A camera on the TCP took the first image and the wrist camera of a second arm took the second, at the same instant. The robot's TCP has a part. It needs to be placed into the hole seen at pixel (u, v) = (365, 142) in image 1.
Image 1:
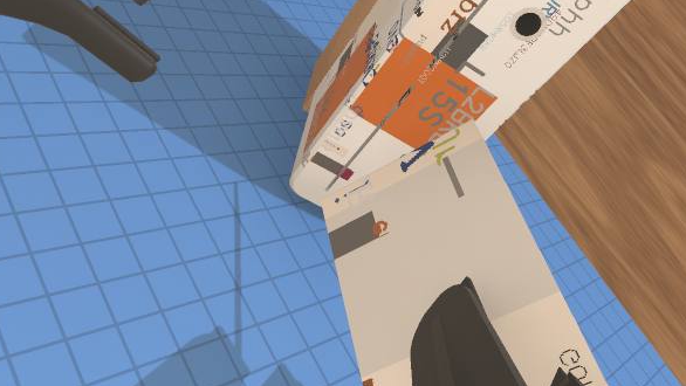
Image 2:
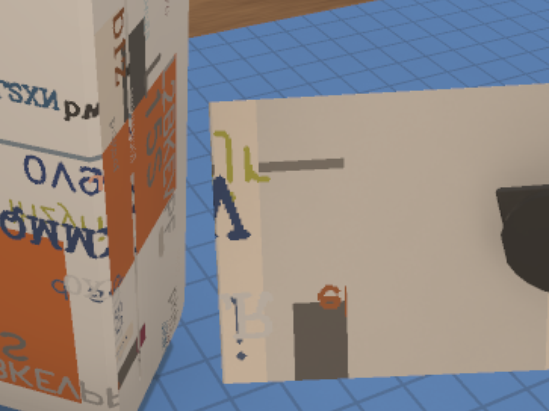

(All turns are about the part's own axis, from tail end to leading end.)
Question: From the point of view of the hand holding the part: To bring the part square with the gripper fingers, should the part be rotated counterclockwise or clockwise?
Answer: Counterclockwise
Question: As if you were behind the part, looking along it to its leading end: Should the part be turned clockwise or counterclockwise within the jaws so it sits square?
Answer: Counterclockwise
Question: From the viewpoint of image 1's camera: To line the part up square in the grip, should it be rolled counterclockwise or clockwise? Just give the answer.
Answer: Counterclockwise
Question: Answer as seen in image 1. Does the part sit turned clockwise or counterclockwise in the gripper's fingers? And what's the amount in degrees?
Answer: 29° clockwise
